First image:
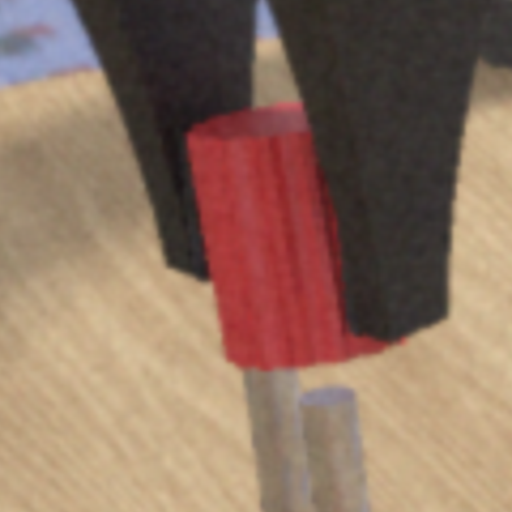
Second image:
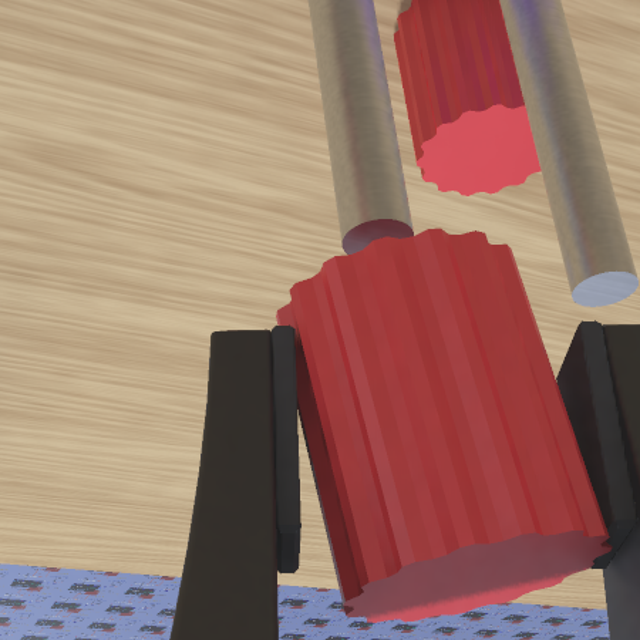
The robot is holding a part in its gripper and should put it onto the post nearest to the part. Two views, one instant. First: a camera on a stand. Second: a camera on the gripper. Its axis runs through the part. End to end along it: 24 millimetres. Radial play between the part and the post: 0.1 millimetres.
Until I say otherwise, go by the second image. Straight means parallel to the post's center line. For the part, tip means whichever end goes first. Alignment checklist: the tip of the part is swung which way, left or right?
left

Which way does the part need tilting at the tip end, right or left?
Right

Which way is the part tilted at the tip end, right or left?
Left

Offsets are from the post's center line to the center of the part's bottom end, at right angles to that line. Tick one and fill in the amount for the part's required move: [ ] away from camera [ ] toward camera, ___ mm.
Toward camera, 1 mm

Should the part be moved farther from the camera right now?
No

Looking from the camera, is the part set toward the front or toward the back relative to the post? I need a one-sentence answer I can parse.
It is set toward the back.

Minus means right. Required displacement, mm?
1 mm

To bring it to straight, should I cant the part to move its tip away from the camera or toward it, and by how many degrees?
Tip away from the camera, 3.9°

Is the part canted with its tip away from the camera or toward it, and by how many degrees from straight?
Tip toward the camera, 3.9°
